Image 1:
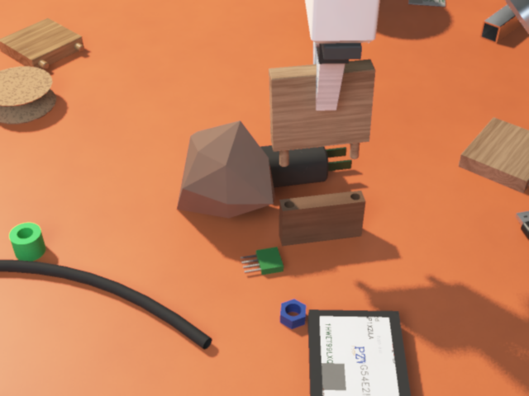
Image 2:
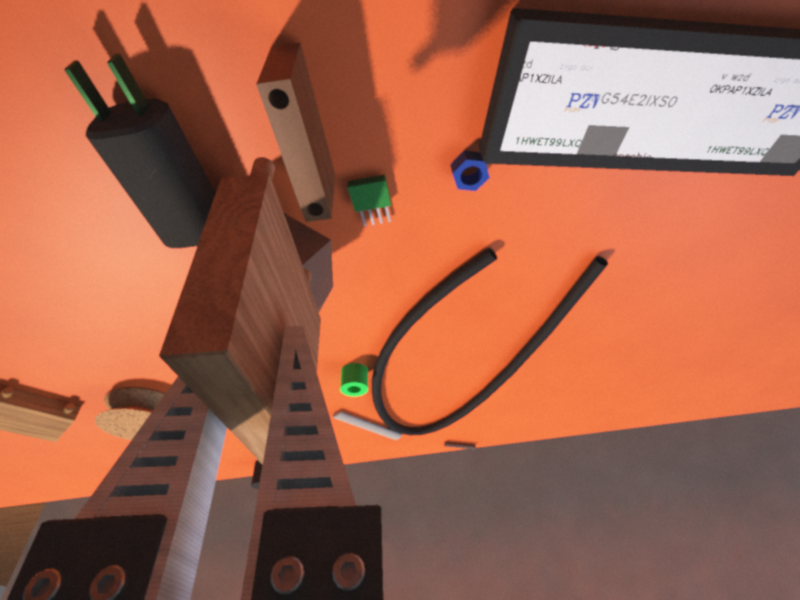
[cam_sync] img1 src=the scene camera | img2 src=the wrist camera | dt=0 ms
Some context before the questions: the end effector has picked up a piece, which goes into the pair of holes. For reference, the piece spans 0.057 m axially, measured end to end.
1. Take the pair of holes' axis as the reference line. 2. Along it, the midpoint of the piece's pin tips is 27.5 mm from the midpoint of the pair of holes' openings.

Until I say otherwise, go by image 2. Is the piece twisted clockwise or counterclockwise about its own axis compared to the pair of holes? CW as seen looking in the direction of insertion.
clockwise

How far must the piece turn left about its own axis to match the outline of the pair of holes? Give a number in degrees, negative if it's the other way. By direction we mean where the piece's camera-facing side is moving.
2.5

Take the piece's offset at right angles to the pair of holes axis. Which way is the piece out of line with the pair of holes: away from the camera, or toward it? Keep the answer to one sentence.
It is out of line away from the camera.

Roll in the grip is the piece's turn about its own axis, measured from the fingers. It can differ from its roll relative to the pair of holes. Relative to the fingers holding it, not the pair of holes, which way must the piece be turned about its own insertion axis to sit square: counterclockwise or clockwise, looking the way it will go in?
Clockwise

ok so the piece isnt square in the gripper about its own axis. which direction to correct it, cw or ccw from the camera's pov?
cw

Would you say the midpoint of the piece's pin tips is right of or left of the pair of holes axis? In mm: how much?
0 mm

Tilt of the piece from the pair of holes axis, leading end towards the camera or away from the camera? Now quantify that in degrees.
1.4° towards

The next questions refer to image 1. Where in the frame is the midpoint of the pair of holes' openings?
(322, 200)

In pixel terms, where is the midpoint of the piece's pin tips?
(319, 160)

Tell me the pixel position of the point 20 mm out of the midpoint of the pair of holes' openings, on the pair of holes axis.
(324, 172)

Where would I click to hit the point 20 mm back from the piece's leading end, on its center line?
(320, 130)

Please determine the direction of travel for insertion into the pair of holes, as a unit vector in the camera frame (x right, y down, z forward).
[0.00, 0.74, 0.67]

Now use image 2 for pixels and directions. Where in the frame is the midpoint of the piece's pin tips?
(286, 225)

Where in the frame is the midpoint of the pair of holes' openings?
(298, 160)

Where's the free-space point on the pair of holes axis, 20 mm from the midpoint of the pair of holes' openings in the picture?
(291, 199)

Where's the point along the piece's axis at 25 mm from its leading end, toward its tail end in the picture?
(274, 296)

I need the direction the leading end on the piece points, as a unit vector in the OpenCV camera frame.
[-0.05, -0.77, 0.63]

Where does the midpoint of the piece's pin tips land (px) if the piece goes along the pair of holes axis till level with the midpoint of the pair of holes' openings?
(296, 169)

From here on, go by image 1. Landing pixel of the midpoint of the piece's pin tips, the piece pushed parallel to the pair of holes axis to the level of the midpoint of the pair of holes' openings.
(316, 199)
